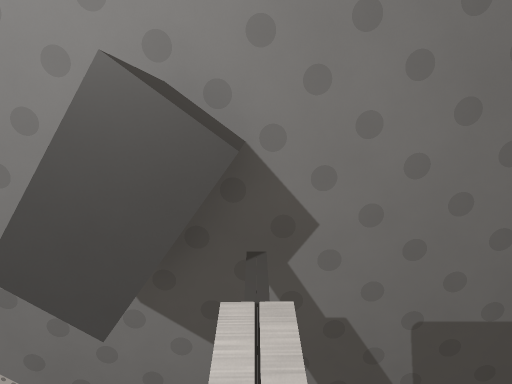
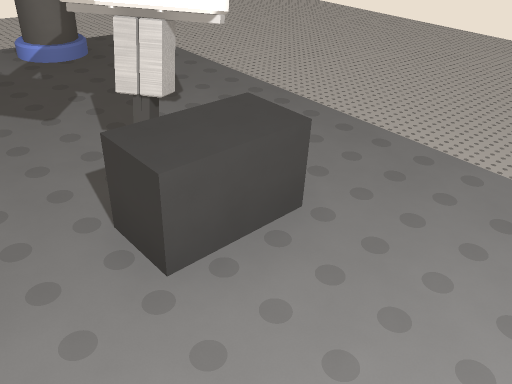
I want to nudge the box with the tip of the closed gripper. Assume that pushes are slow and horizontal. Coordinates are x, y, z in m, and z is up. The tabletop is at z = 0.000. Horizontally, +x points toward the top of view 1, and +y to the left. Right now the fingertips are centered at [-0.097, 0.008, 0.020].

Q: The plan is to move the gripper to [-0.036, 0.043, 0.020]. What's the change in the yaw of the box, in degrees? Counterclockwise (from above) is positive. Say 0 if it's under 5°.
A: 28

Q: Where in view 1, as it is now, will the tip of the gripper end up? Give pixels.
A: [196, 168]

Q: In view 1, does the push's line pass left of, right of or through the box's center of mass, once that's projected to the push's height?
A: Right of it
